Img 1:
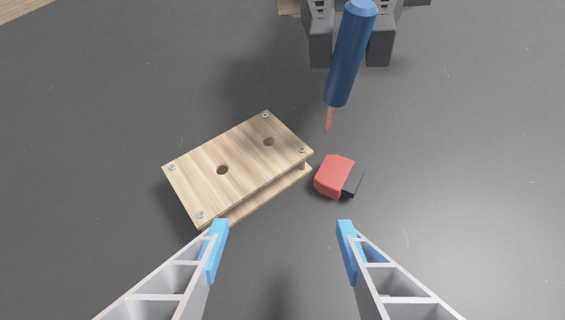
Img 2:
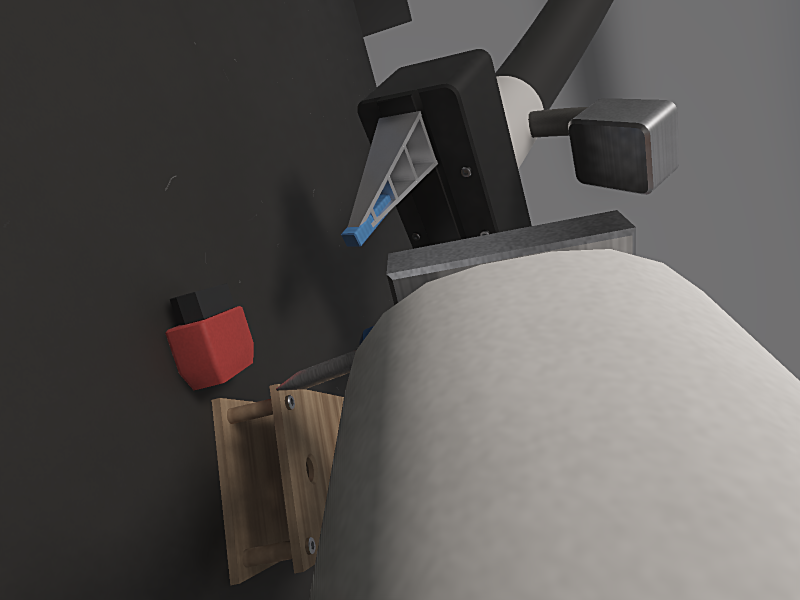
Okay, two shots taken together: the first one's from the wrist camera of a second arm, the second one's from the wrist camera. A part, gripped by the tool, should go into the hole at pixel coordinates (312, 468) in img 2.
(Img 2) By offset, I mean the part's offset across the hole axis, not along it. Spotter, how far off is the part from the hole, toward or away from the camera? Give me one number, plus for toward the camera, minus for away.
+28 mm

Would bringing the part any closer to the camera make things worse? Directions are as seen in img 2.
Yes

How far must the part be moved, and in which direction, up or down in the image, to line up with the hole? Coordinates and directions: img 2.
25 mm down

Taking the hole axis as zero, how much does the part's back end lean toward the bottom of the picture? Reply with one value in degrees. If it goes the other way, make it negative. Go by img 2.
-6

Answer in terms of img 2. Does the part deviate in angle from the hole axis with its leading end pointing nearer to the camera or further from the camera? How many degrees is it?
further, 3°

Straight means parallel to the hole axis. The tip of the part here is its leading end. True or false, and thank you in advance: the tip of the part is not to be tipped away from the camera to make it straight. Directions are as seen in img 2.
True

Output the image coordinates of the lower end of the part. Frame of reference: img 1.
(324, 133)

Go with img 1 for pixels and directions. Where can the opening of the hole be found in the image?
(268, 140)

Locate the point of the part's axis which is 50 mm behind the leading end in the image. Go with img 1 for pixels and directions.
(344, 67)

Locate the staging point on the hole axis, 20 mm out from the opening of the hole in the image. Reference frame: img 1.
(265, 119)

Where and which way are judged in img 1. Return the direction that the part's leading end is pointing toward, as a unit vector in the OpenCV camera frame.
[-0.06, 0.57, 0.82]

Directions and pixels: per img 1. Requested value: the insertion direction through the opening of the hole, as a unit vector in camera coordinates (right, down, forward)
[0.06, 0.60, 0.80]

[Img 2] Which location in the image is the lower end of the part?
(276, 389)

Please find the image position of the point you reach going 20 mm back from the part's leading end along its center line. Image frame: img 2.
(341, 365)

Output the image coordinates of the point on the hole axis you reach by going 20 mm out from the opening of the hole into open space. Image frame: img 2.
(371, 456)

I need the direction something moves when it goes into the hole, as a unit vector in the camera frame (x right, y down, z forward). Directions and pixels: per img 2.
[-0.96, 0.25, 0.14]

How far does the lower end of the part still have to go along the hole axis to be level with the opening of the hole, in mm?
5 mm

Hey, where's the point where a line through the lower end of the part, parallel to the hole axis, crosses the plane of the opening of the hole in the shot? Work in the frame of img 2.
(260, 393)

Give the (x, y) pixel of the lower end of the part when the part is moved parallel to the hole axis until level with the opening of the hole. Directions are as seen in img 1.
(324, 138)

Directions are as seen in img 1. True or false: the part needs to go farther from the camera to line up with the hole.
False

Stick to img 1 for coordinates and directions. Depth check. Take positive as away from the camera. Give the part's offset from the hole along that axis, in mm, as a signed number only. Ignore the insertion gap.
+1

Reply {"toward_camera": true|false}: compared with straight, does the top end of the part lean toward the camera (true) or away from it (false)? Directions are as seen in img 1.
{"toward_camera": true}
